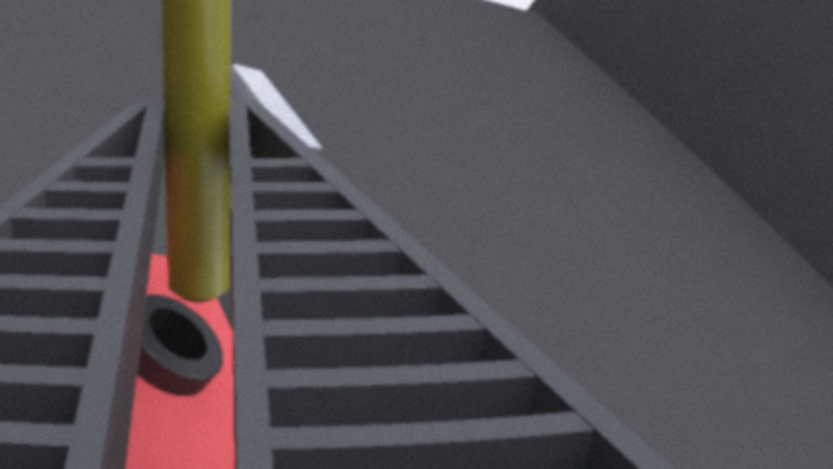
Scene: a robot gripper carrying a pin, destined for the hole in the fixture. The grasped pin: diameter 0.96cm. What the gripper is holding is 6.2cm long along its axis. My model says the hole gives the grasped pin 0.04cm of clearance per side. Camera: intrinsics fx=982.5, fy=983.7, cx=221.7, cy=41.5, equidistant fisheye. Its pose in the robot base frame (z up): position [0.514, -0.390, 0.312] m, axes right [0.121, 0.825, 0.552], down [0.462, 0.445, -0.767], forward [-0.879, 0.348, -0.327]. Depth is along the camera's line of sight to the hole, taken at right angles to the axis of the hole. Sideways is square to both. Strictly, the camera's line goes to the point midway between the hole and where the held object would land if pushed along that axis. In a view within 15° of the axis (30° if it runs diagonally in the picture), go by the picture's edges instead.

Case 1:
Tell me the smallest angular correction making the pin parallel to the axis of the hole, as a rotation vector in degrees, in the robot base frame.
[-32, 12, 0]
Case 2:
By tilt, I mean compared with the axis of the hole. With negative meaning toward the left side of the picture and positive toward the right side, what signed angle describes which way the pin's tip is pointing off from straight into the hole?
+34°
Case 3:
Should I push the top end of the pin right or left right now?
Right
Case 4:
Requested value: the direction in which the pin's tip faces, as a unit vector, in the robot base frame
[0.20, 0.52, -0.83]
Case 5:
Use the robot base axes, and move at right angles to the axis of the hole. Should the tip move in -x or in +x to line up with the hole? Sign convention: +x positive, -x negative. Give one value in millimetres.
+5.7
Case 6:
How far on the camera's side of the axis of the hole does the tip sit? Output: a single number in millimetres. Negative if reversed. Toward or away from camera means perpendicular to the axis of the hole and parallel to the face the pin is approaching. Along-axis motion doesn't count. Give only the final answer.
-5.6
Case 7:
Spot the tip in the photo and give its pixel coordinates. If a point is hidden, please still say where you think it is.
(198, 292)
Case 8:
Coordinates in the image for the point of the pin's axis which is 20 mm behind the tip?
(197, 175)
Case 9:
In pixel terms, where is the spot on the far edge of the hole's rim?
(190, 319)
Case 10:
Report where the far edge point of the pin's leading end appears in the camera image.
(205, 282)
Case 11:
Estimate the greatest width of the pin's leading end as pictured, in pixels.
42
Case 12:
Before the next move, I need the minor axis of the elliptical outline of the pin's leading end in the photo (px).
21
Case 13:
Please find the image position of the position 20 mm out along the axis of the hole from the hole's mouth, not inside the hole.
(253, 245)
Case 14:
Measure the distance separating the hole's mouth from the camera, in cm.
15.2 cm
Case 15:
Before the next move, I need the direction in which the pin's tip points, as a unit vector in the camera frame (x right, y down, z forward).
[0.00, 0.96, 0.28]
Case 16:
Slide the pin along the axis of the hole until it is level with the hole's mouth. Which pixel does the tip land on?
(182, 311)
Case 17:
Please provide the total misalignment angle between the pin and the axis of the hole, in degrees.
34
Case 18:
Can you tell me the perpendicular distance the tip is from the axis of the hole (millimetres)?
5.9
